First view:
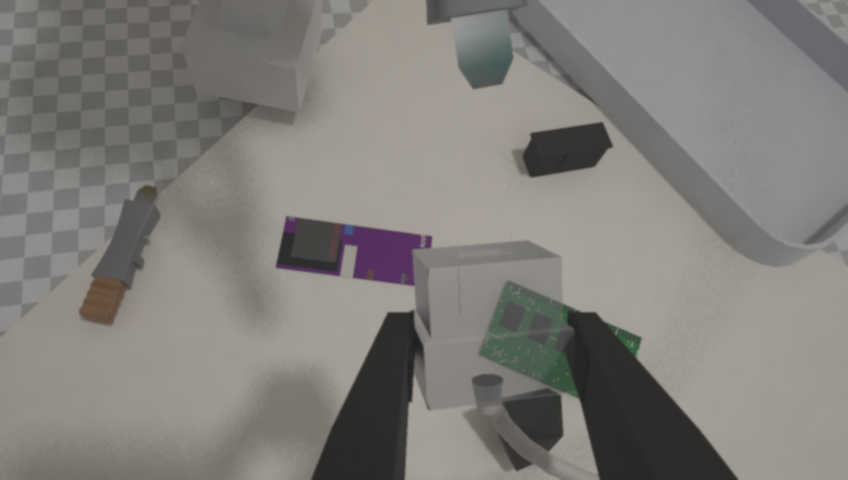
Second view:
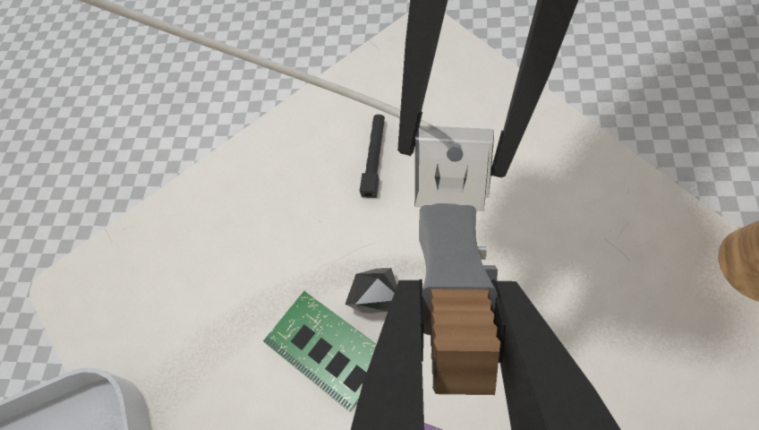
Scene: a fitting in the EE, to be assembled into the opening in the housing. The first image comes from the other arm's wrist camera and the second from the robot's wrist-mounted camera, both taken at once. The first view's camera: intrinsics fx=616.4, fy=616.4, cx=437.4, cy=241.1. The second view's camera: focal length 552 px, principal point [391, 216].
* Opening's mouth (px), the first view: [482, 253]
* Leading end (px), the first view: [485, 86]
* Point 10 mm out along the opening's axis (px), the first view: [480, 197]
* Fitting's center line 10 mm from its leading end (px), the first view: [476, 21]
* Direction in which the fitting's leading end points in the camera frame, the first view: [0.16, 0.95, 0.27]
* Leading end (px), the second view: [444, 207]
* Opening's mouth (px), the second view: [450, 184]
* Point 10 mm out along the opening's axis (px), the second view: [447, 199]
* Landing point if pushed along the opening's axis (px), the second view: [451, 163]
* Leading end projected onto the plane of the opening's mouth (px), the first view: [492, 261]
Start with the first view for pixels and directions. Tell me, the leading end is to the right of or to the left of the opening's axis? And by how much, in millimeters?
Right, 2 mm
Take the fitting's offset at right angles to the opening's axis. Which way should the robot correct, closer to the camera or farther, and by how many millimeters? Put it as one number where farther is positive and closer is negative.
+7 mm
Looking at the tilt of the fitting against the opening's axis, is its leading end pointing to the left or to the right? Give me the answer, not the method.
Right
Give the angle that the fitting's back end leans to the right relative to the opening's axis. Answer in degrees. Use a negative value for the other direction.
-6
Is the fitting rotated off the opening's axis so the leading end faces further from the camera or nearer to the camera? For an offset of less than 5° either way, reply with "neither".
Further
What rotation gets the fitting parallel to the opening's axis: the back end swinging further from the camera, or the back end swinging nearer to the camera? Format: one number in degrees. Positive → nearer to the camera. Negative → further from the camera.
-6
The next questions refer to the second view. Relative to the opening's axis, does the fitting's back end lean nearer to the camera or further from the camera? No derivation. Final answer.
Nearer
